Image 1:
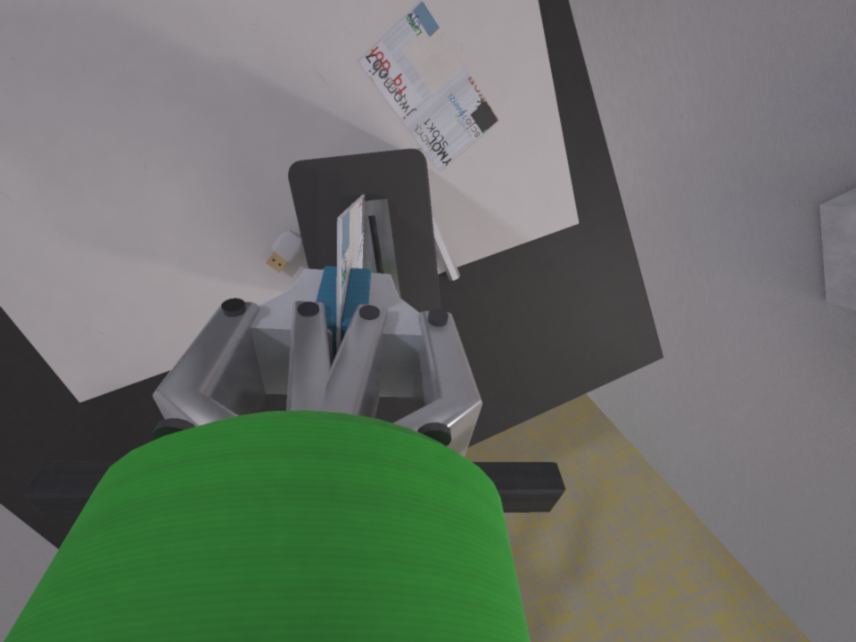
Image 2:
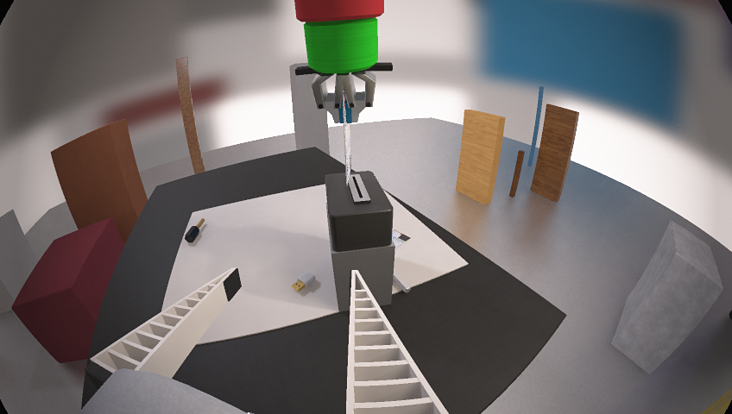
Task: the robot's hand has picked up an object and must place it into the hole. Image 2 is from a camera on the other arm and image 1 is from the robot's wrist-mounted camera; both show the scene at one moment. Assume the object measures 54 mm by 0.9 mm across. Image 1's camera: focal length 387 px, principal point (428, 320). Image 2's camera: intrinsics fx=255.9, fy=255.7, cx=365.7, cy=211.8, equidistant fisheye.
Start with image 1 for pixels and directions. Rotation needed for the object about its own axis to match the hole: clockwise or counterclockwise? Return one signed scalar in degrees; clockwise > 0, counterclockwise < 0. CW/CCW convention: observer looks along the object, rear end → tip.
-11

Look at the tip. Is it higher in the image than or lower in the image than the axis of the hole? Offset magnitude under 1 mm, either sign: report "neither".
Higher

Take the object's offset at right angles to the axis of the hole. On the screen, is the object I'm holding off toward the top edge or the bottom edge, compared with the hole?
top
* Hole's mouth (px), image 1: (381, 278)
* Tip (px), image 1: (361, 261)
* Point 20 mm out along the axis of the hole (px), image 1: (380, 291)
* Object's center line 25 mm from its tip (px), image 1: (357, 276)
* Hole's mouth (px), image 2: (357, 186)
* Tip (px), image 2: (349, 175)
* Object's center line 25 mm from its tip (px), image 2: (348, 152)
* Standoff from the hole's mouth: 8.3 mm
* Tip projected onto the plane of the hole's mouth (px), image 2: (349, 182)
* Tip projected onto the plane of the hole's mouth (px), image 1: (362, 257)

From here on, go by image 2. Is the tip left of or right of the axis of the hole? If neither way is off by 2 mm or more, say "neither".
Left

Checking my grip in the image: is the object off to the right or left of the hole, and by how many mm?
Left, 7.9 mm
